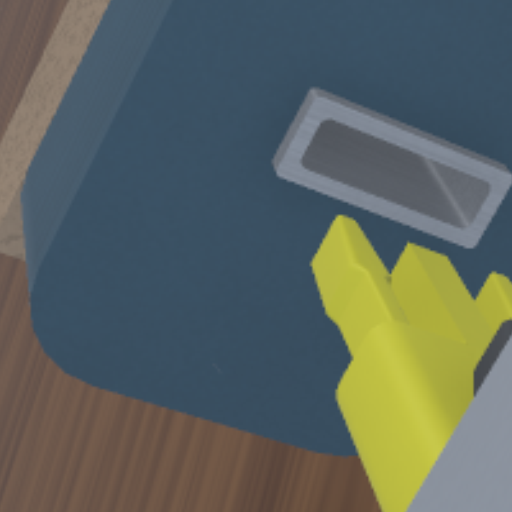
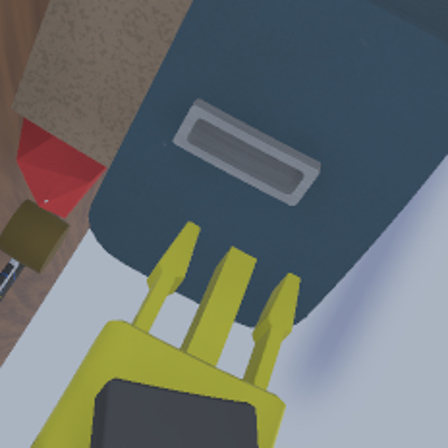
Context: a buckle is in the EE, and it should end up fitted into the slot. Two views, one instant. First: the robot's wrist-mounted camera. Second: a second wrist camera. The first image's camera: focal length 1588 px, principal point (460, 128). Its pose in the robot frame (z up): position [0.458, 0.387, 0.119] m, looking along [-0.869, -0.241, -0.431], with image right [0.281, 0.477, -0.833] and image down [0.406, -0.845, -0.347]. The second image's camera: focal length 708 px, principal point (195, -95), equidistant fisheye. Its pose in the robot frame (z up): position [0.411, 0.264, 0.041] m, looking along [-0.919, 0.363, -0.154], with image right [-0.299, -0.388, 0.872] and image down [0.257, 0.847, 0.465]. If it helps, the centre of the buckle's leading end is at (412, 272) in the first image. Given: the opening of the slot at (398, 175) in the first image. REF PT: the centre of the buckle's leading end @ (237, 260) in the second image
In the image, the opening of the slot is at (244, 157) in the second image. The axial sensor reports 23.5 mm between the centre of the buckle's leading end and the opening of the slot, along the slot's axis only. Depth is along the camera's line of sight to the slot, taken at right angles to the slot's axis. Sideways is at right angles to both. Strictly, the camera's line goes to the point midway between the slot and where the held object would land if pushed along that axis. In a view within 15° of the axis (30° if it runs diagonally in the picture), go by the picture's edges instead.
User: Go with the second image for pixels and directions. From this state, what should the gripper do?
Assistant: Move the buckle 5.1 mm left. Then guide it straight in.
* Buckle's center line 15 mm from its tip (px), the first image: (459, 357)
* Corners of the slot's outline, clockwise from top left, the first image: (324, 116), (494, 184), (467, 231), (297, 166)
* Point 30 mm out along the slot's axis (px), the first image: (481, 322)
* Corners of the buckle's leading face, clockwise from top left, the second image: (188, 220), (301, 278), (283, 297), (174, 242)
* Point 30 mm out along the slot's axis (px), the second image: (191, 275)
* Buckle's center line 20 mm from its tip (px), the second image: (194, 363)
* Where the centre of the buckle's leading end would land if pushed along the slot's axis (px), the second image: (271, 169)
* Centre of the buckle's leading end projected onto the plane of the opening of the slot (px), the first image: (354, 162)
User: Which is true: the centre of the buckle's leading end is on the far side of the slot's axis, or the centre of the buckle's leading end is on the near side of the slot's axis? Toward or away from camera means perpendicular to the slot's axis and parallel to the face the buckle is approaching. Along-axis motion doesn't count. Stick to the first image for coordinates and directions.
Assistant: Near side
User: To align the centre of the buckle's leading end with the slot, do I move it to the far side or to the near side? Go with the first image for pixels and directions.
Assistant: Far side
